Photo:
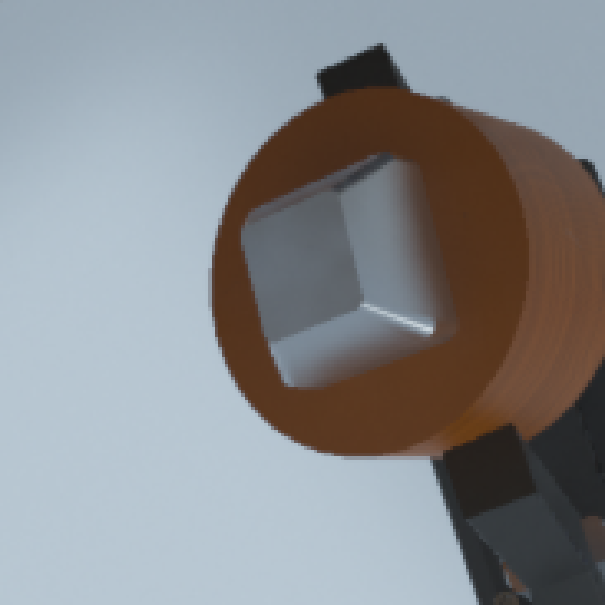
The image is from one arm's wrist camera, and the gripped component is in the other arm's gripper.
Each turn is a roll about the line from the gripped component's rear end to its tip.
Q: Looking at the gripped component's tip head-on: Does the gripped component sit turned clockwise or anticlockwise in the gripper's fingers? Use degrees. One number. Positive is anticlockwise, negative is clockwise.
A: -8
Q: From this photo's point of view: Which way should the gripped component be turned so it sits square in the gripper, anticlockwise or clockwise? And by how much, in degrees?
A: Anticlockwise, 8 degrees
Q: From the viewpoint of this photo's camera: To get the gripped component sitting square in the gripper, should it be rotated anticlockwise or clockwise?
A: Anticlockwise
